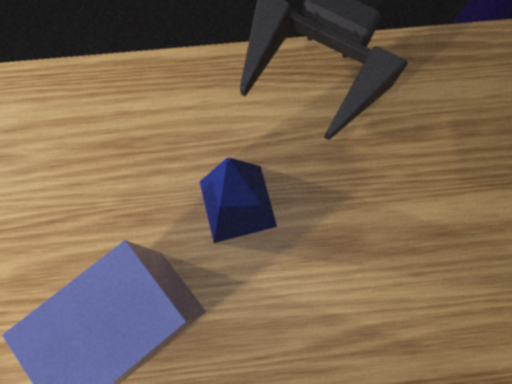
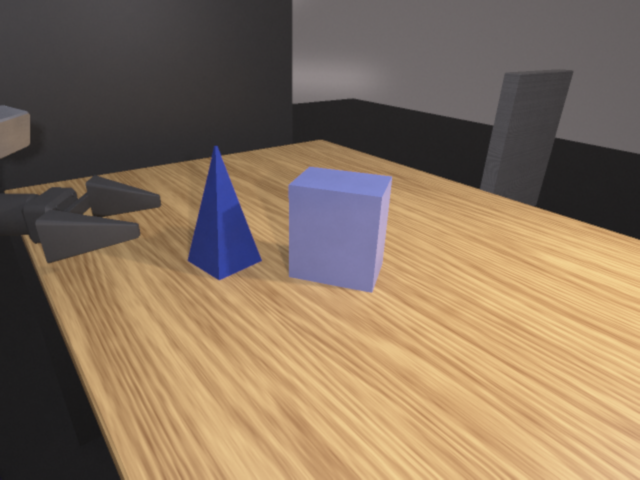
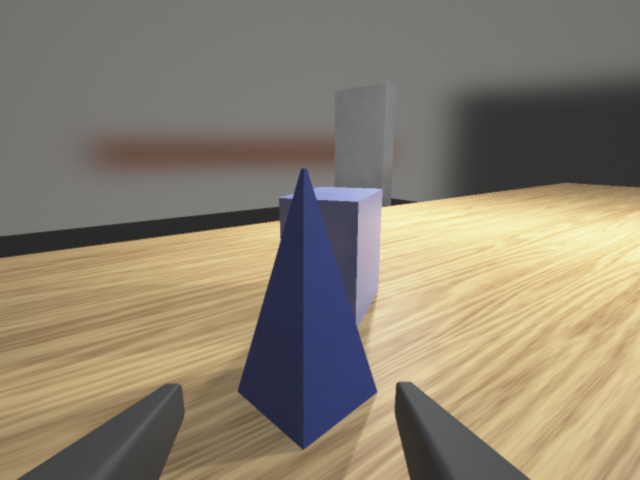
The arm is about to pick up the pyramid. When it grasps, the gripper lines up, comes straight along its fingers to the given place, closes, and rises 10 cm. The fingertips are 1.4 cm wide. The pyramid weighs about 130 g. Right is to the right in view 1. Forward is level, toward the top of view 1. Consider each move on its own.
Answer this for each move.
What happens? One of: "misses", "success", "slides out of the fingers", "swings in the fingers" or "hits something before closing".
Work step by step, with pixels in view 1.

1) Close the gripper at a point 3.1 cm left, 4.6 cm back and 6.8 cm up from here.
Open fingertips: [189, 109] and [293, 164]
Their height above the table: 12.2 cm
Way in: clear.
Between the pads: nothing. They close 1.2 cm short of it.
Answer: misses

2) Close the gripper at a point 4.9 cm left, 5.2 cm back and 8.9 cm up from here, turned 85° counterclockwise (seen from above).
Open fingertips: [165, 187] and [244, 84]
Their height above the table: 14.2 cm
Way in: clear.
Between the pads: nothing. They close 5.1 cm to the side of it.
Answer: misses
